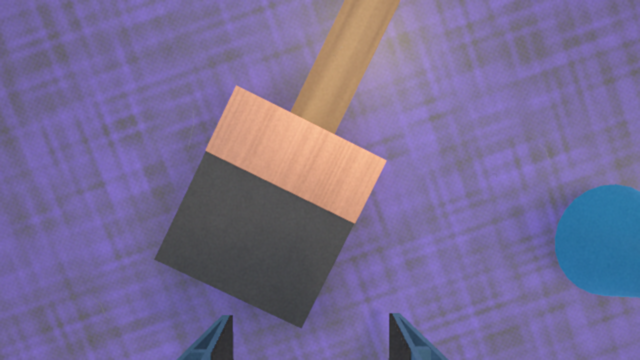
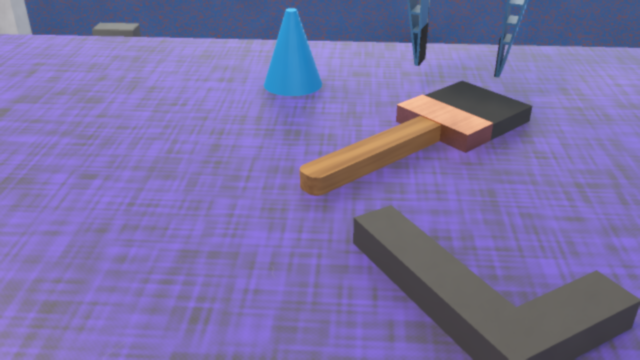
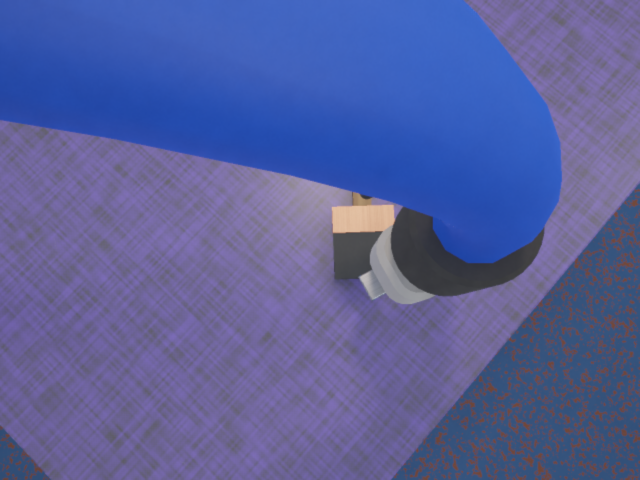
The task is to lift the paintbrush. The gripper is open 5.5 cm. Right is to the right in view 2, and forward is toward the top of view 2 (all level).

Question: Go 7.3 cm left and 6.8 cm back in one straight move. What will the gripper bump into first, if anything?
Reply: Nothing
